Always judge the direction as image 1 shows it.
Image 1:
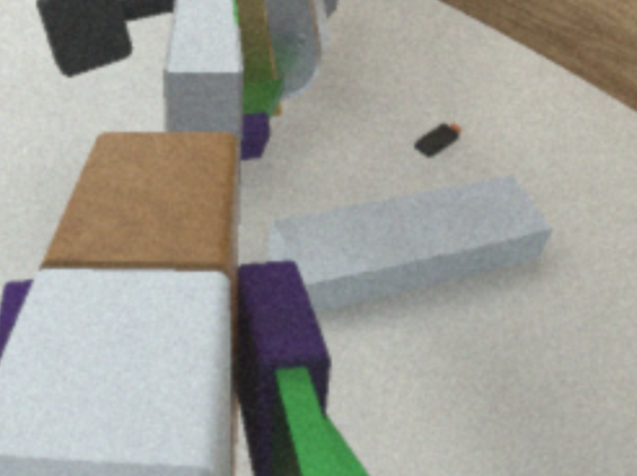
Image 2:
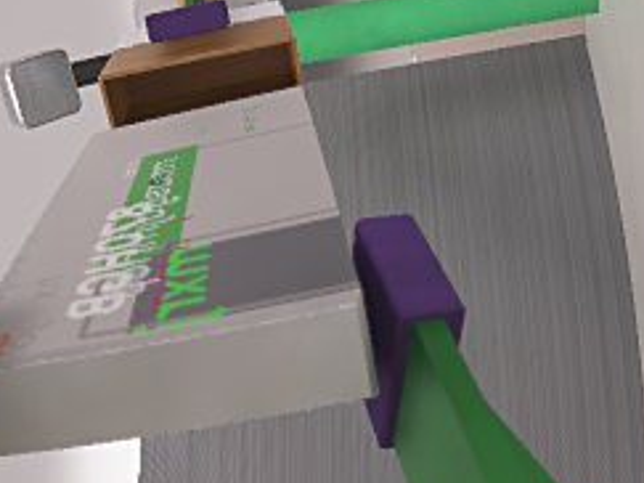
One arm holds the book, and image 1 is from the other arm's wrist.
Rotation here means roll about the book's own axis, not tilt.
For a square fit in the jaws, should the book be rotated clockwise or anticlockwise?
anticlockwise

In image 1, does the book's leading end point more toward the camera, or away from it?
toward
